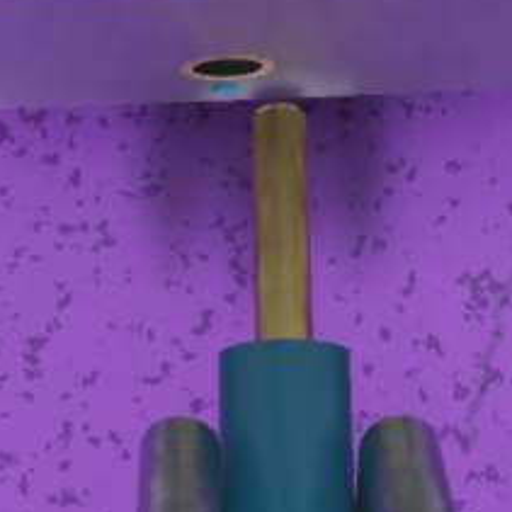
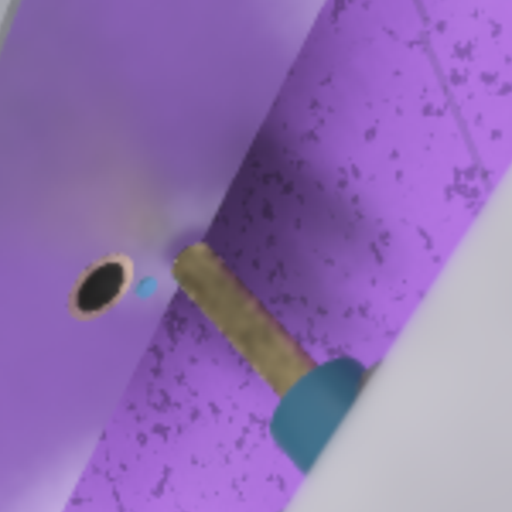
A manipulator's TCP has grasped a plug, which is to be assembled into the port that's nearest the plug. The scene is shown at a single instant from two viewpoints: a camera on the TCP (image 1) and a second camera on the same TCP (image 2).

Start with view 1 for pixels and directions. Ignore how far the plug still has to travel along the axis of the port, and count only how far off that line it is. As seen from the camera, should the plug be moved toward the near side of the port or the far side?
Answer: near
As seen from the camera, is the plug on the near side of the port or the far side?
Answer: far
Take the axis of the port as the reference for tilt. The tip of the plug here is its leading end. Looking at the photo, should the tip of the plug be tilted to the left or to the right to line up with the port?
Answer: To the left.
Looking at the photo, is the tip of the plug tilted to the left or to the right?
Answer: To the right.
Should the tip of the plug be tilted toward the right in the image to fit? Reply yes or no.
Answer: no
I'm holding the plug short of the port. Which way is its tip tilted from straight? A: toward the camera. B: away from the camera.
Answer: B
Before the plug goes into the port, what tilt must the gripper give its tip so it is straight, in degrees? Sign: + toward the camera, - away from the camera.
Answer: +9°
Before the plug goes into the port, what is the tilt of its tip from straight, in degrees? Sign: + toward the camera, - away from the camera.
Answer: -9°
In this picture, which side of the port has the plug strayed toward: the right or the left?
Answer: It has strayed toward the right.
